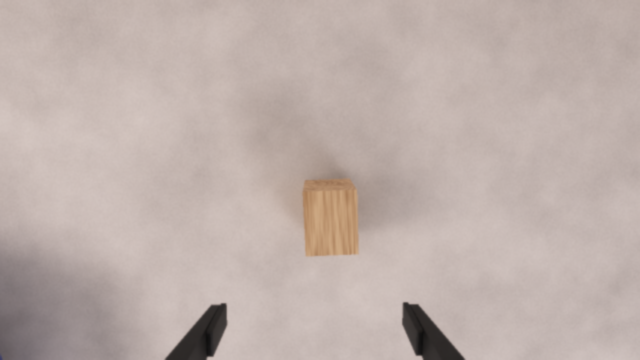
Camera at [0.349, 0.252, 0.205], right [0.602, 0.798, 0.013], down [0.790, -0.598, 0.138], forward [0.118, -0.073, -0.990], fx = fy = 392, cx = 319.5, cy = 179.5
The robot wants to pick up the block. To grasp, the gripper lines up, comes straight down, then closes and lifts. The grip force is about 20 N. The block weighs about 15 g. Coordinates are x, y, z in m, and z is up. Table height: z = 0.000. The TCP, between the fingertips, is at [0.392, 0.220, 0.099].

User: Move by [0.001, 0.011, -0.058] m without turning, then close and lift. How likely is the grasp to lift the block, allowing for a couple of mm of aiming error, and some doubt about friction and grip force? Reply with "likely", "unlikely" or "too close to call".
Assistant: unlikely

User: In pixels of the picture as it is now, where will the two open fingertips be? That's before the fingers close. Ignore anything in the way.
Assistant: [278, 237] and [394, 237]

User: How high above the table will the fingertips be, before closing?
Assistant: 0.042 m

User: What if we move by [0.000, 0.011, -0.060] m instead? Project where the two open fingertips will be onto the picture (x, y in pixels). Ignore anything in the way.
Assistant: [277, 233] and [391, 233]
